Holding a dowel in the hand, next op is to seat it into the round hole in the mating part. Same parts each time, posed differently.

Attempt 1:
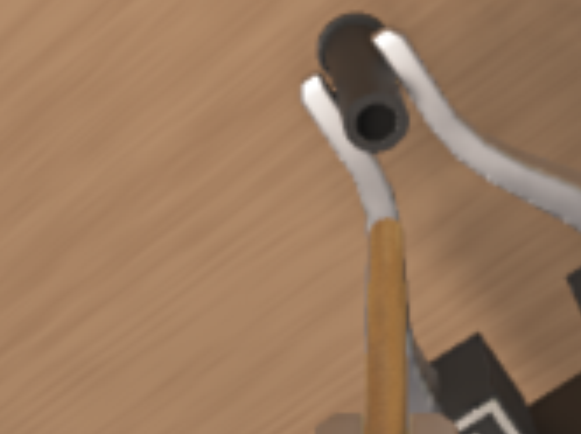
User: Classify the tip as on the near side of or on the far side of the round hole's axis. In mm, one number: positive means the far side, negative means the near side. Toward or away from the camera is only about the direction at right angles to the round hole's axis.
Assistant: 2.2
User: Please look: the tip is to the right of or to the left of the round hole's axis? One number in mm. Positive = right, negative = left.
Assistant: -2.7

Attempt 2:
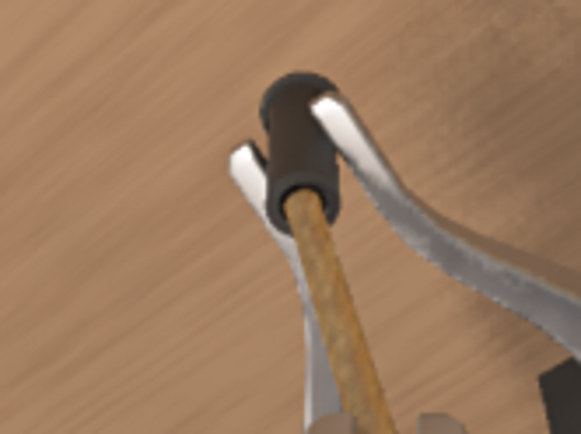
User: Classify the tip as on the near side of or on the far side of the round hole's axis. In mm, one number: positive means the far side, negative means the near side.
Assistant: -2.1
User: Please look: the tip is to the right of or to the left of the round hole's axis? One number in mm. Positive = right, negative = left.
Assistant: 0.0

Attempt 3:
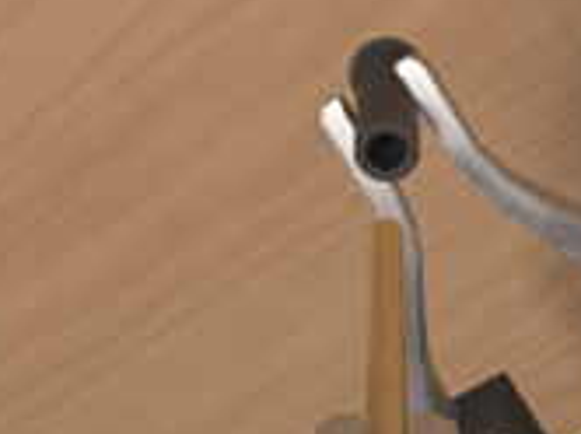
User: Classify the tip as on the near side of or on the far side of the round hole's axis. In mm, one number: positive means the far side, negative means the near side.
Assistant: 0.0
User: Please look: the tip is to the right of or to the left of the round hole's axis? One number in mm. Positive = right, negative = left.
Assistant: 0.0

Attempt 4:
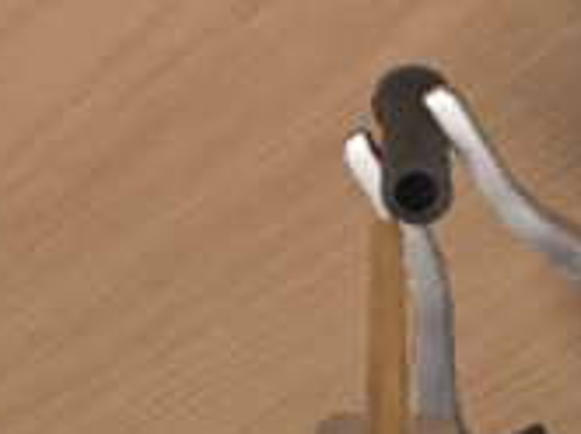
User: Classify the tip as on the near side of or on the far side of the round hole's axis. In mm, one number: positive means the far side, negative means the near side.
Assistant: 1.5
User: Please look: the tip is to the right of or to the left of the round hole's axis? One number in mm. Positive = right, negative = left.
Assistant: -4.1

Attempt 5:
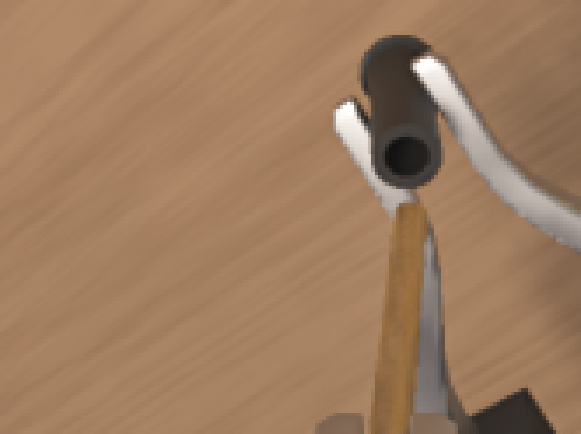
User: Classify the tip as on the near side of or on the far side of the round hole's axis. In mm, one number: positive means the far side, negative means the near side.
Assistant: 2.7

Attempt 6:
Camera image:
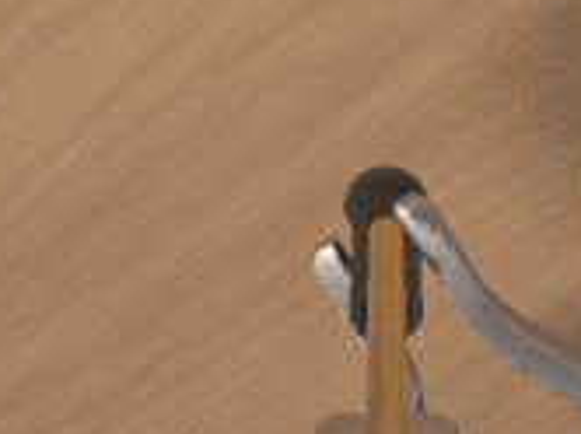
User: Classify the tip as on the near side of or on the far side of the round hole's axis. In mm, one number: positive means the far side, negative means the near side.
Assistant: -12.0
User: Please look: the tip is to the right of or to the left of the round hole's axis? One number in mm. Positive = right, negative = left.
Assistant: 0.1

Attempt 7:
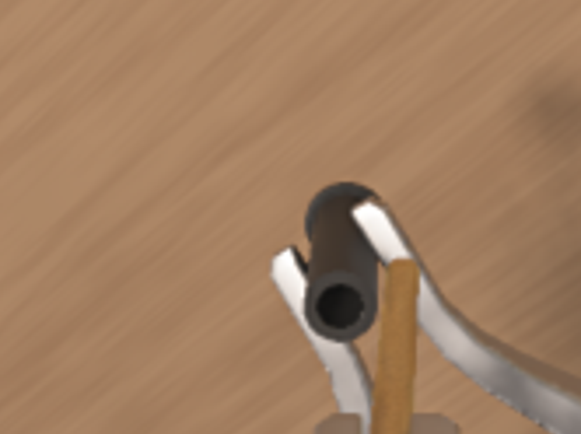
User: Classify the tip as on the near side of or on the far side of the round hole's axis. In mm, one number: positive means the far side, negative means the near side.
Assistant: -5.8
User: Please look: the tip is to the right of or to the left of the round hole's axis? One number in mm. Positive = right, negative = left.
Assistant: 8.2

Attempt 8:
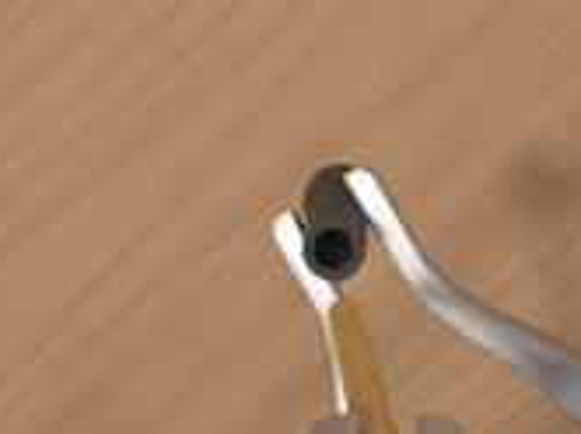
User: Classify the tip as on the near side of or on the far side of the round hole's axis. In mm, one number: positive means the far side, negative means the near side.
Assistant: 0.0
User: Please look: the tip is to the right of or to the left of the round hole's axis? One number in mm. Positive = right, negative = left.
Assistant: 2.6
